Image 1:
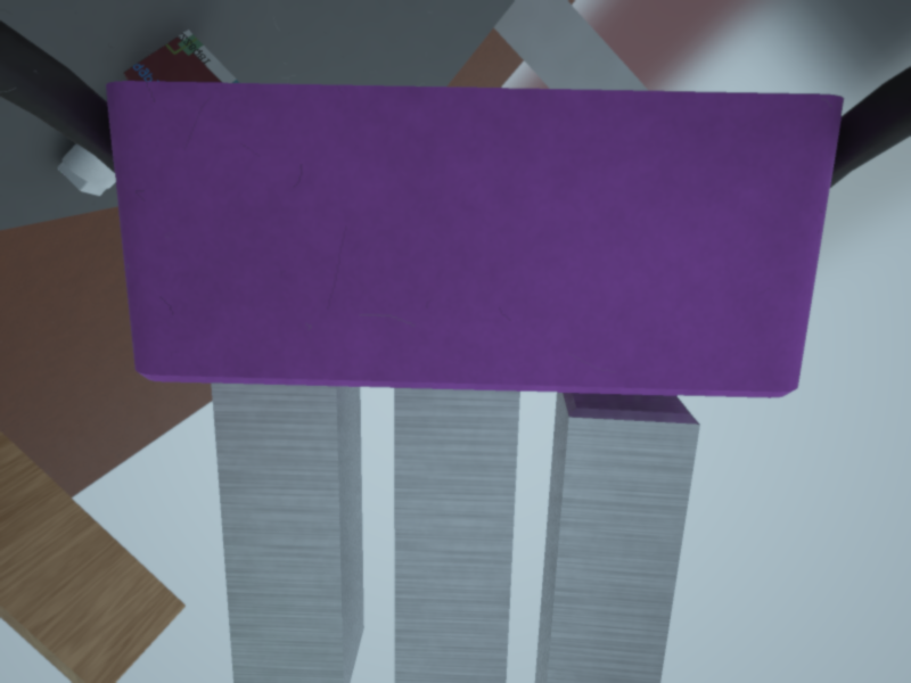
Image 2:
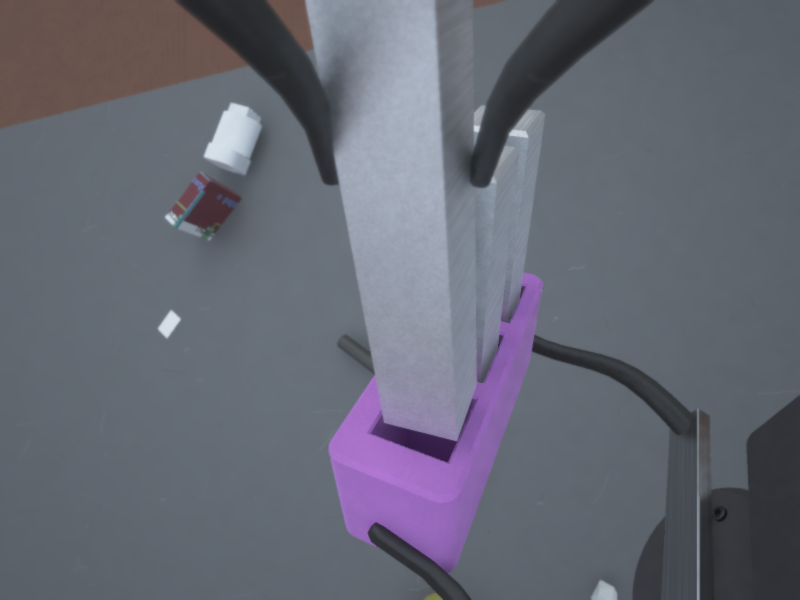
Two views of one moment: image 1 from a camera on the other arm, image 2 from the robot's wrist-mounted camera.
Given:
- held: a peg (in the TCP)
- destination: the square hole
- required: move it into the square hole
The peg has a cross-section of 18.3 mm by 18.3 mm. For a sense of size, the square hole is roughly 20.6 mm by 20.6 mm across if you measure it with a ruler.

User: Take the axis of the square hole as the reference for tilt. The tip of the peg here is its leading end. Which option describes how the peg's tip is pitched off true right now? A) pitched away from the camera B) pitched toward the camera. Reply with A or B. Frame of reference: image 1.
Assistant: B

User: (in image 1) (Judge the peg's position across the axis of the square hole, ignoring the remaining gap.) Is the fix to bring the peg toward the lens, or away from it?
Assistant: Away from the lens, 2 mm.
